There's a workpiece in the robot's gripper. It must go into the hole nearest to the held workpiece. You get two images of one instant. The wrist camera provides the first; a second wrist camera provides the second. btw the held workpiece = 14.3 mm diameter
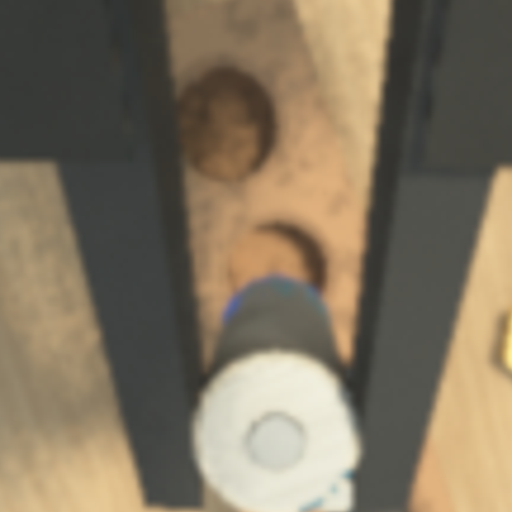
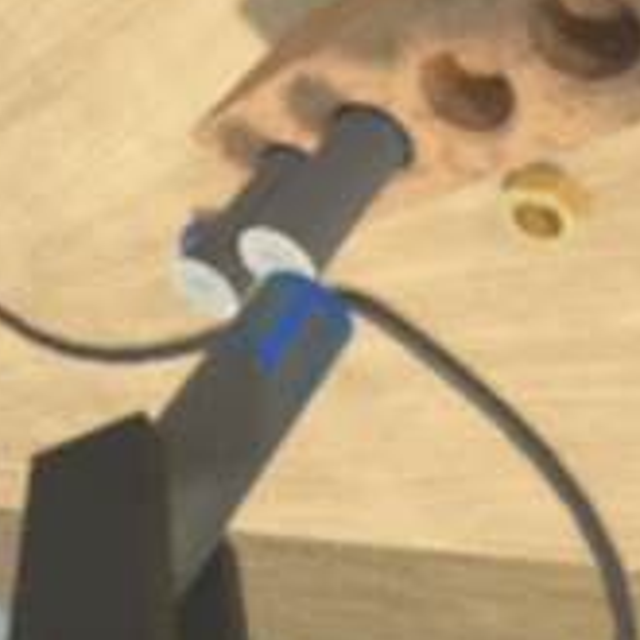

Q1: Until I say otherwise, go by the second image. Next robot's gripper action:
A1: It's lined up and straight, so slide it straight in.
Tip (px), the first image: (276, 335)
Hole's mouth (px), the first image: (278, 276)
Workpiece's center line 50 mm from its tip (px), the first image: (277, 439)
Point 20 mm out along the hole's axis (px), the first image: (278, 293)
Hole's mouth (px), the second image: (461, 98)
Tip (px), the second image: (308, 306)
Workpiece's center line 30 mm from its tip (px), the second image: (186, 476)
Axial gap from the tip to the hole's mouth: 51.5 mm
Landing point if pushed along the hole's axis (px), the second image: (456, 97)
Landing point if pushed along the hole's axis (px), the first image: (277, 281)
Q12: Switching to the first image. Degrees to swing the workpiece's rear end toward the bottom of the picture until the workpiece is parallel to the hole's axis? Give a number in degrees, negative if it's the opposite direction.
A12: 0
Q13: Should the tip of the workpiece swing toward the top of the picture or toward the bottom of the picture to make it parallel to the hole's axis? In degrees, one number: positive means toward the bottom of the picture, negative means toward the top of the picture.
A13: 0
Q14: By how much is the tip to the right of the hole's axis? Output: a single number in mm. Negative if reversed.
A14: -0.2
